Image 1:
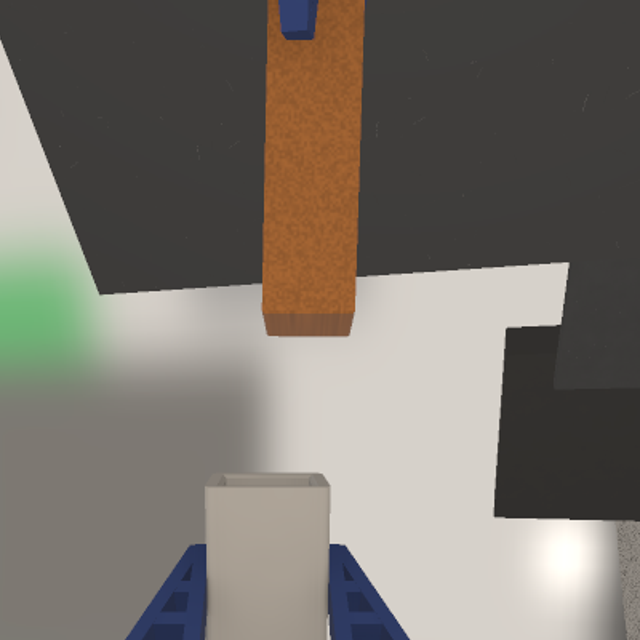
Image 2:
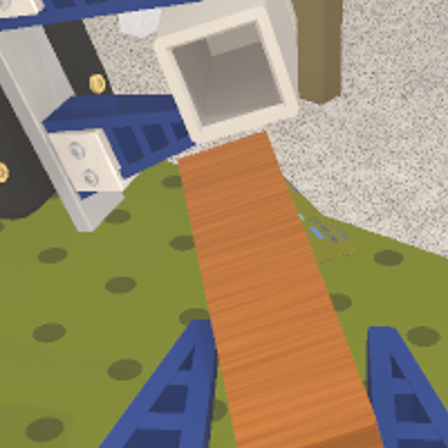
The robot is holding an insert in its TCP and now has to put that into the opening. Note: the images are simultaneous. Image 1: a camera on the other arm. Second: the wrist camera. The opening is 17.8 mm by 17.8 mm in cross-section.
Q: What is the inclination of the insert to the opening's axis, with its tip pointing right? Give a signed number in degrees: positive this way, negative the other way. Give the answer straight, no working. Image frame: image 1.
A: -1.0
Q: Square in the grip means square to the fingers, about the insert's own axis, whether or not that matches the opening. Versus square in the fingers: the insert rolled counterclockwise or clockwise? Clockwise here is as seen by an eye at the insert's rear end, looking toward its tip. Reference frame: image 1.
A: Counterclockwise
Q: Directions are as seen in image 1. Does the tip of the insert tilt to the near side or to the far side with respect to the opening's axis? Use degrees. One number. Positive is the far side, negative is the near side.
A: -10.3
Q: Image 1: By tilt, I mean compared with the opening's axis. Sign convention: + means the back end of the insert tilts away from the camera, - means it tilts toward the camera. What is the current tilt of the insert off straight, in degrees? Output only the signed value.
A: +10.3
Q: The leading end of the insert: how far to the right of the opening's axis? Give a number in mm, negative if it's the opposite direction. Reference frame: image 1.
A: 7.9
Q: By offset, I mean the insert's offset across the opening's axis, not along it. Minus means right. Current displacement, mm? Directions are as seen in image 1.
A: -7.9 mm
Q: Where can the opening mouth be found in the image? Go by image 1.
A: (267, 479)
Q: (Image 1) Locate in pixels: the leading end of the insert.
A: (308, 325)
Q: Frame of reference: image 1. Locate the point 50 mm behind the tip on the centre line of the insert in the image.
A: (315, 53)
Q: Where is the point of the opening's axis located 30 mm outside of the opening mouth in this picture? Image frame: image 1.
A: (267, 324)
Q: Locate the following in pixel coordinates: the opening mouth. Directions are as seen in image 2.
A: (227, 78)
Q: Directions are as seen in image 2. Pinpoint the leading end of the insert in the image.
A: (234, 183)
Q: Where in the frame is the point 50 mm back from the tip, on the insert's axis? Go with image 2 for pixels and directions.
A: (280, 339)
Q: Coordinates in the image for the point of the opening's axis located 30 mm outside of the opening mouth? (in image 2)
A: (220, 147)
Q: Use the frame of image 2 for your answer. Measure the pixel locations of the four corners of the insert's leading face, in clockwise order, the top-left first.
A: (179, 159), (264, 132), (286, 206), (206, 232)
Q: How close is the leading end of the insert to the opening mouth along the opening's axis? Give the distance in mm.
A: 29.8 mm
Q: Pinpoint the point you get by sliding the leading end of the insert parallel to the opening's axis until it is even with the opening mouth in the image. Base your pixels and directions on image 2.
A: (239, 112)
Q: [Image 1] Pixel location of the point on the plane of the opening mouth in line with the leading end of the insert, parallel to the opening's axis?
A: (306, 479)
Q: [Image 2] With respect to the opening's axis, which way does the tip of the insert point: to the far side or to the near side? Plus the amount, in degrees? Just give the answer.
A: Far side, 3.2 degrees
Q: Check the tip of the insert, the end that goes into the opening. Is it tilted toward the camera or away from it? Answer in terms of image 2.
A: Away from it
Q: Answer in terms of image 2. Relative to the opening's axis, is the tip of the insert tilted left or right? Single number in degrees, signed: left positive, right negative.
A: 9.8
